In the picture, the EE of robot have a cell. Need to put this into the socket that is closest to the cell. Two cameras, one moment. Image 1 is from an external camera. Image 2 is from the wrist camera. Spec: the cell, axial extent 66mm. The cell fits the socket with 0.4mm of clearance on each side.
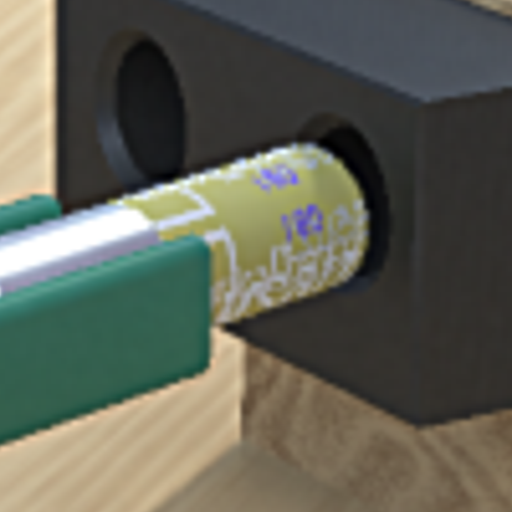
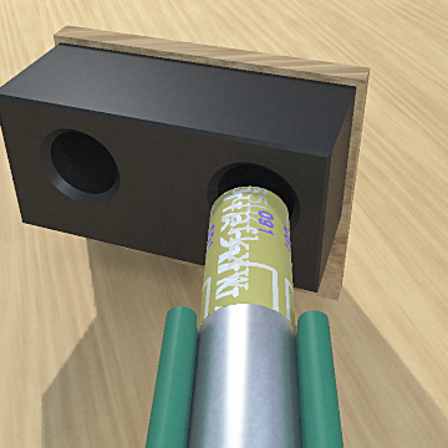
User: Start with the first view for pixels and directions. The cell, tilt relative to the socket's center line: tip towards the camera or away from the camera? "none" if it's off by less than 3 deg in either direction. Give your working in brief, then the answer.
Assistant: If it were straight, the cell would be seen about 57° from end-on
It's seen about 42° from end-on
Its rear end leans 57 - 42 = 15° towards the camera, so its tip points away from the camera
Final answer: Away

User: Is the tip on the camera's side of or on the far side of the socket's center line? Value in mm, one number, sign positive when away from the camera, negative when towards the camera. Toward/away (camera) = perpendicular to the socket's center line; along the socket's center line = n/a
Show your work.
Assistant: The first view: tip at (312, 216), socket at (338, 204)
The second view: tip at (249, 217), socket at (252, 203)
Let g be the gap along the axis, d the offset away from the first view's camera, and s the offset downward in the first view
s ≈ 0.9 mm
In the first view it looks 3.4 mm out along the axis: 0.84 g + 0.54 d = 3.4
In the second view it looks 0.7 mm across the axis (right is positive): -0.76 d + 0.65 s = 0.7
Solving: g = 4.1 mm, d = -0.2 mm
Final answer: -0.2

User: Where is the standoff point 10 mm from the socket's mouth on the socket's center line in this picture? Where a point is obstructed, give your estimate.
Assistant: (271, 216)

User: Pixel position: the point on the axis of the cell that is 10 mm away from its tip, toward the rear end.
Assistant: (260, 233)

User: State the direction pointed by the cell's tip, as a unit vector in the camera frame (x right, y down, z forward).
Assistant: [0.62, -0.17, 0.77]

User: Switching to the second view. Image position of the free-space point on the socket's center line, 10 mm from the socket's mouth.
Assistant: (239, 229)

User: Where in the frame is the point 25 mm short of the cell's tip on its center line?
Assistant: (247, 295)

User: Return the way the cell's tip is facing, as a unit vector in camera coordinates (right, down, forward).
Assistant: [0.04, -0.54, 0.84]

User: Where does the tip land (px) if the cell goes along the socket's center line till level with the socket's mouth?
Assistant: (254, 206)

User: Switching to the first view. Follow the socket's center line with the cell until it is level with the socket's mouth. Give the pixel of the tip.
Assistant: (340, 211)
